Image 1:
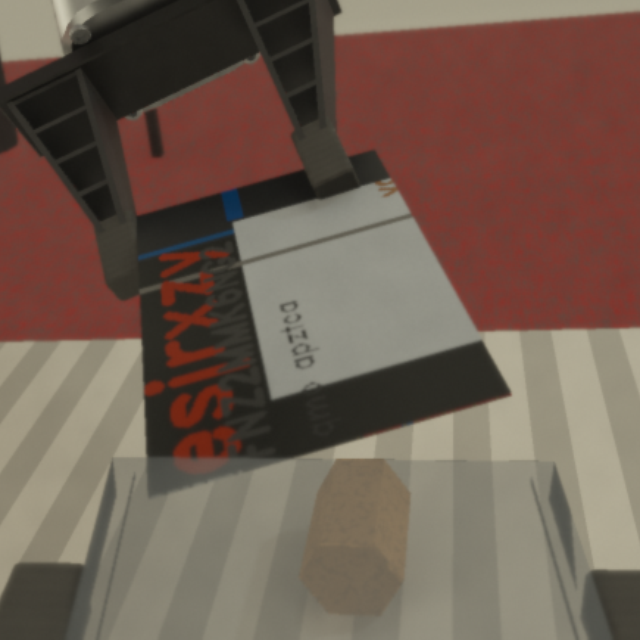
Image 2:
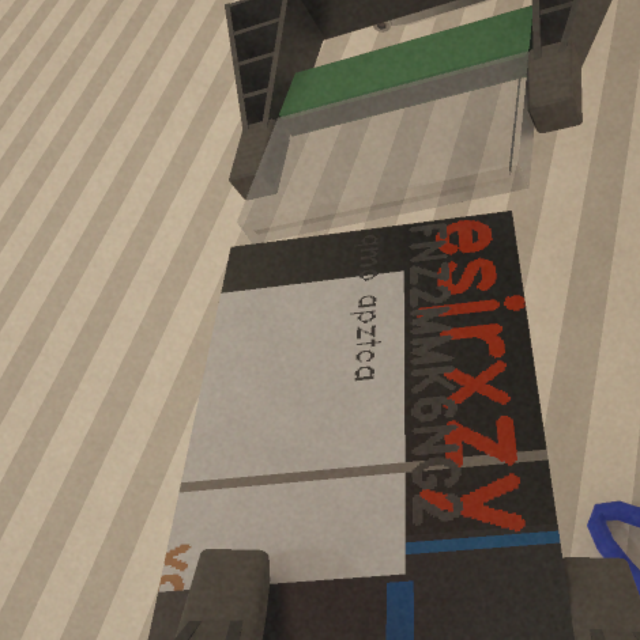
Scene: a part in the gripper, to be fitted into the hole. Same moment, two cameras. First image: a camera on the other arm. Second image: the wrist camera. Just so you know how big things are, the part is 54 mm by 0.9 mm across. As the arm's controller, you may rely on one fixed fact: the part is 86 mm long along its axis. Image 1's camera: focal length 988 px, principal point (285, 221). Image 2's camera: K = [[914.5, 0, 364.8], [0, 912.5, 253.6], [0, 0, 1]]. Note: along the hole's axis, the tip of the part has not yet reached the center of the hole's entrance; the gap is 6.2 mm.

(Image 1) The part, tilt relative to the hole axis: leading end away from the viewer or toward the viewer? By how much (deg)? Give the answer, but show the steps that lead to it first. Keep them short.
Leading end at (331, 446)
50 mm back along its center line: (280, 267)
If it were straight, that would be at (325, 270)
The difference has a component of 5.7 px toward the viewer
At about 4.64 px/mm, that's 5.7 / 4.64 = 1.2 mm
Its back end leans asin(1.2 / 50) = 1° that way, so its leading end points away from the viewer
Answer: 1° away
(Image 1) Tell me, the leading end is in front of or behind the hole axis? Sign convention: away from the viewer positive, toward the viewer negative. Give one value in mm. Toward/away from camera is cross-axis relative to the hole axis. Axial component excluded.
0.0
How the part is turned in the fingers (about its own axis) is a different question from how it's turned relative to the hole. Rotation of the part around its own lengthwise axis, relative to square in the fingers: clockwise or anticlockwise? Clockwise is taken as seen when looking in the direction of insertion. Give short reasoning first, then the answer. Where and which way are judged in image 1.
Across its leading end, its midline runs from (158, 495) to (502, 397)
Square in the fingers, that would run from (170, 518) to (495, 372)
So it's rolled about 11° anticlockwise
Answer: Anticlockwise
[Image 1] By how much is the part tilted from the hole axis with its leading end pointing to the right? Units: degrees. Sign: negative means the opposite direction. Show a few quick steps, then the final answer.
Leading end at (331, 446)
50 mm back along its center line: (280, 267)
If it were straight, that would be at (325, 270)
The difference has a component of 45.2 px to the left
At about 5.33 px/mm, that's 45.2 / 5.33 = 8.5 mm
Its back end leans asin(8.5 / 50) = 10° that way, so its leading end points to the right
Answer: 10
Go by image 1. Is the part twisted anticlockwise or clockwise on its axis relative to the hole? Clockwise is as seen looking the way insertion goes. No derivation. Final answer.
Clockwise
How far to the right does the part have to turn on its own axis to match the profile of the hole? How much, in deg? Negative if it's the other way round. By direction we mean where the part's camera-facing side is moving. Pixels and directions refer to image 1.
13
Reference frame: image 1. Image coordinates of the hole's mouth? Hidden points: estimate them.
(331, 476)
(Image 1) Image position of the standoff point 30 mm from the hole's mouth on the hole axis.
(328, 350)
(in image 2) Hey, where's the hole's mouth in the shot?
(374, 207)
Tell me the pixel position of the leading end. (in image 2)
(368, 230)
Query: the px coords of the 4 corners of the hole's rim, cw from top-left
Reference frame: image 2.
(258, 229), (502, 178), (504, 183), (261, 233)
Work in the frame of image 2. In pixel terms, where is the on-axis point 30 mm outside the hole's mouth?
(344, 326)
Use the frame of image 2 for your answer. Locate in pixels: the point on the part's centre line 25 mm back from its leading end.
(364, 325)
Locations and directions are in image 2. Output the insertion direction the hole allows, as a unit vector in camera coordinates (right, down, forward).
[0.18, -0.72, 0.68]
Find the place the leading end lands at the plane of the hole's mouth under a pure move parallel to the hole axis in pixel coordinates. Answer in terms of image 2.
(374, 207)
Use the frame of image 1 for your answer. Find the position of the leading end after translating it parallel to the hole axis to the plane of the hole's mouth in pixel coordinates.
(332, 476)
